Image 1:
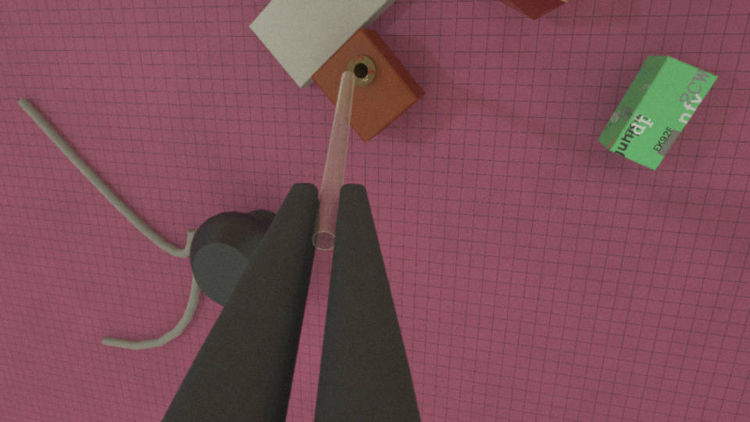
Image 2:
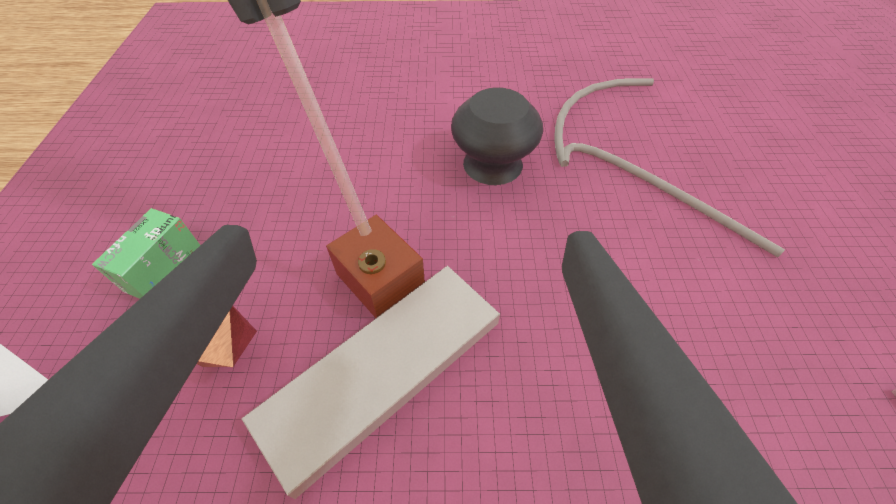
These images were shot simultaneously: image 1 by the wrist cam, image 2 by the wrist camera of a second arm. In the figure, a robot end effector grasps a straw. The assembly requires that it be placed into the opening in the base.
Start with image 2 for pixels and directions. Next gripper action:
Swing the straw's tail end 8 deg right and 20 deg closer to the camera, pivoting on its tip. Shift the straw 0.07 cm left and 0.25 cm closer to the camera. Then push it straight in.
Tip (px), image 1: (348,77)
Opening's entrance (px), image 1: (360,70)
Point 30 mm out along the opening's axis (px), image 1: (343,72)
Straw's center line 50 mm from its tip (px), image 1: (342,120)
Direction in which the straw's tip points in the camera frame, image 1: [0.01, -0.57, 0.82]
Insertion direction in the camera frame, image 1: [0.25, -0.30, 0.92]
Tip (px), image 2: (365,232)
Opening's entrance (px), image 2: (371,259)
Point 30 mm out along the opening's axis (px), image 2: (363,227)
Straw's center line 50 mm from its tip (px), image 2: (329,148)
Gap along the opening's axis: 2.24 cm
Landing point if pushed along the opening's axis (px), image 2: (371,256)
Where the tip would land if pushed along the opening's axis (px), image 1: (360,75)
